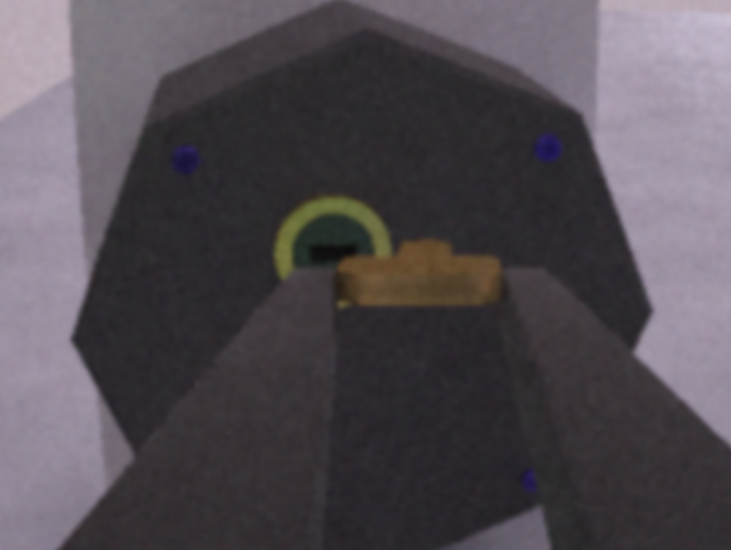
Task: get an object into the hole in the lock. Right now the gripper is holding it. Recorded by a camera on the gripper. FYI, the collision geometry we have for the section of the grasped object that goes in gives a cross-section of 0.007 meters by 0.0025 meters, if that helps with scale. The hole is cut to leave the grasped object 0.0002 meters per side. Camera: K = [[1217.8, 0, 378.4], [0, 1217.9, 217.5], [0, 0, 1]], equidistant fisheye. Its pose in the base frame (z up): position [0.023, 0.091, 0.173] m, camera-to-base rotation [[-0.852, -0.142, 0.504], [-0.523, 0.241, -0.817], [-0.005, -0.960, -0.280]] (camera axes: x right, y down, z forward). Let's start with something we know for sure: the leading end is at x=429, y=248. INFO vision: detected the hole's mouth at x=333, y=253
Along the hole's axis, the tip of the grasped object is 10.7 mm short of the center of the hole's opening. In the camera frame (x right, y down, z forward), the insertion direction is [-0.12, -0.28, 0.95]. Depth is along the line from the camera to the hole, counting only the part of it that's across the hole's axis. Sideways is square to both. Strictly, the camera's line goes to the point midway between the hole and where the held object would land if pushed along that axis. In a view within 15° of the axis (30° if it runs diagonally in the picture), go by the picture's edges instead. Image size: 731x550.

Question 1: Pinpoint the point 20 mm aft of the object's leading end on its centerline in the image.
x=424, y=263
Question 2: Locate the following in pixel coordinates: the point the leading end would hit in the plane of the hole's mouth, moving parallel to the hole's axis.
x=417, y=227
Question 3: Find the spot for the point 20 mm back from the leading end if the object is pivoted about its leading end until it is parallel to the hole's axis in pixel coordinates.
x=453, y=295
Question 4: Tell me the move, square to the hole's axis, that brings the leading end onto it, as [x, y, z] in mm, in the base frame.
[10.2, 8.2, -3.5]
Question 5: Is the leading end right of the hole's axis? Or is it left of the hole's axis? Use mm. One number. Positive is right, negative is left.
13.5
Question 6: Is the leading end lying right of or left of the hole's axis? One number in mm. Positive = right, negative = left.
13.5
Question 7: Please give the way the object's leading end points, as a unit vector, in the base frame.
[0.45, -0.87, -0.21]
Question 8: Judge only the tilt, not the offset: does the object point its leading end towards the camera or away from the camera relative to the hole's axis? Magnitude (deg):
15.3° away
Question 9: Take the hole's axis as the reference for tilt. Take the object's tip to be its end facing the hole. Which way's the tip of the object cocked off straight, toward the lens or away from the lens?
Away
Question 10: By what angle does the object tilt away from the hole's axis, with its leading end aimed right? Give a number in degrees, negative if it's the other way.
5.8
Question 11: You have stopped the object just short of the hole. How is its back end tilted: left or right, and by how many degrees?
Left, 5.8°
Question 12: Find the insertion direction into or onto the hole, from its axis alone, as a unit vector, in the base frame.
[0.62, -0.78, 0.00]
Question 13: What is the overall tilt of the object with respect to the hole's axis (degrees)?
16.3
